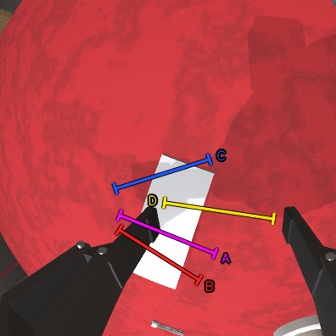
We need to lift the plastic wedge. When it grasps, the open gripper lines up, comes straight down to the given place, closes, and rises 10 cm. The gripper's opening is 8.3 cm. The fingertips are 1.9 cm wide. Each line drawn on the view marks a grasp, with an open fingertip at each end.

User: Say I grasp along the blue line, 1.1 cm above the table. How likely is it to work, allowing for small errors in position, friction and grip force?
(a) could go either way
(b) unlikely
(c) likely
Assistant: b
